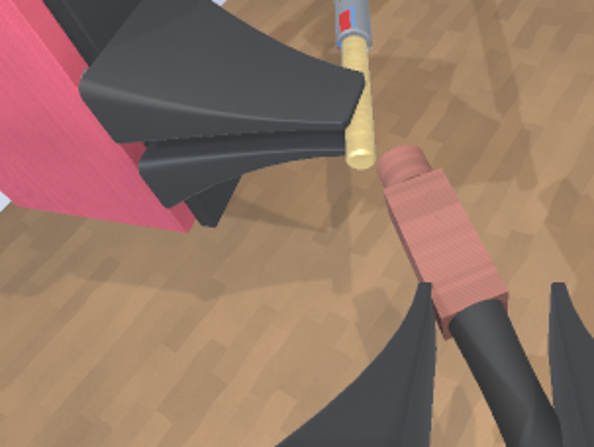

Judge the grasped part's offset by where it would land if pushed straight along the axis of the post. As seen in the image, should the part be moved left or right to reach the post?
Left

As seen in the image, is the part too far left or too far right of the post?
Too far right

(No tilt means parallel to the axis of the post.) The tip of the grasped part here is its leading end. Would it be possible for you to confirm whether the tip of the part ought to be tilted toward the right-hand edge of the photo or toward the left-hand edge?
It ought to be tilted toward the right-hand edge.

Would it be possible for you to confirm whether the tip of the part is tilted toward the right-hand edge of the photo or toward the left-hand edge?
It is tilted toward the left-hand edge.

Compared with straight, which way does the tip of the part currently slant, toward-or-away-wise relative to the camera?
Away from the camera

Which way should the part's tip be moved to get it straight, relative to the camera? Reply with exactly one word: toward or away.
toward

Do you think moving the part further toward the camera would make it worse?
Yes
